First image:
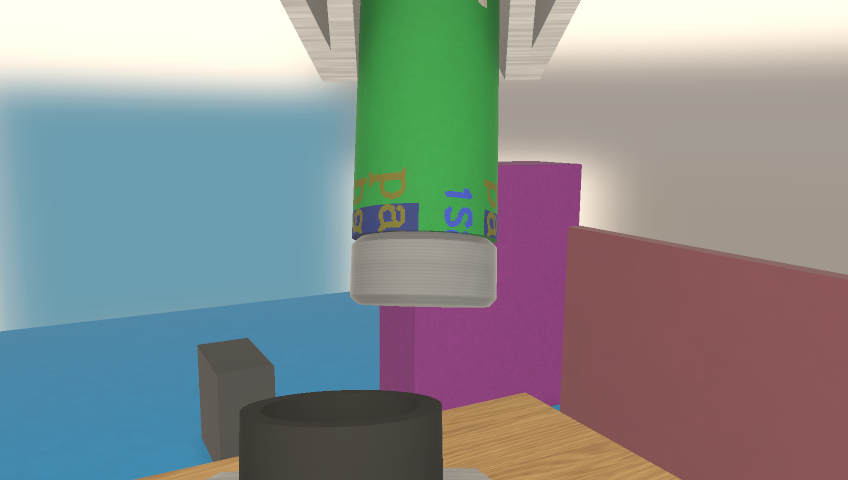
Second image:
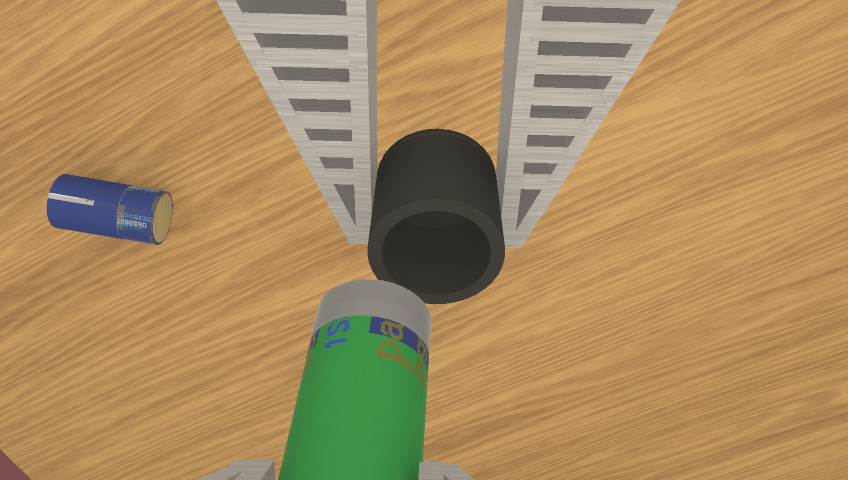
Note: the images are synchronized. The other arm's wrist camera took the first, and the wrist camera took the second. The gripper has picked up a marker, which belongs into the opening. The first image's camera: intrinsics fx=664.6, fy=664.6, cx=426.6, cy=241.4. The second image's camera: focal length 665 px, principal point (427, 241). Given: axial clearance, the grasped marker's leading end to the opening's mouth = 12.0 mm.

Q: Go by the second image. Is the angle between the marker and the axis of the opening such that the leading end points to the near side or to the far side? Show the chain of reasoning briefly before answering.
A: If it were straight, the marker would be seen about 46° from end-on
It's seen about 49° from end-on
Its rear end leans 49 - 46 = 3° to the far side, so its leading end points to the near side
Answer: Near side
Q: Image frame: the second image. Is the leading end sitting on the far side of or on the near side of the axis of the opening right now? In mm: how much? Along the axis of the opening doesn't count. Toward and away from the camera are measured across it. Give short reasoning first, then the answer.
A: The second image: leading end at (374, 314), opening at (436, 254)
The first image: leading end at (423, 305), opening at (342, 405)
Let g be the gap along the axis, d the offset away from the second image's camera, and s the offset to the right in the second image
s ≈ -10.0 mm
In the second image it looks 10.0 mm out along the axis: 0.64 g + 0.76 d + 0.05 s = 10.0
In the first image it looks 12.2 mm out along the axis: 0.98 g + 0.17 d + 0.03 s = 12.2
Solving: g = 12.1 mm, d = 3.6 mm
Answer: Far side, 3.6 mm
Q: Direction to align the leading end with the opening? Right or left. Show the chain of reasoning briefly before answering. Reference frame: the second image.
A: Leading end at (374, 314), opening at (436, 254)
Gap along the axis ≈ 12.0 mm
Pushed straight in, it lands at (379, 267)
Its miss has a component of 55.6 px left
Scale that way ≈ 5.58 px/mm
Offset = 55.6 / 5.58 = 10.0 mm
Answer: Right
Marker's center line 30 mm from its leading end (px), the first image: (428, 81)
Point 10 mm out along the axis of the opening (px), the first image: (341, 324)
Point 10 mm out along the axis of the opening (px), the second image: (436, 293)
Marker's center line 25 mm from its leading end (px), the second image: (355, 450)
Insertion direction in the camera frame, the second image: [0.01, -0.63, 0.78]
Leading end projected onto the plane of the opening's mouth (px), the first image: (424, 399)
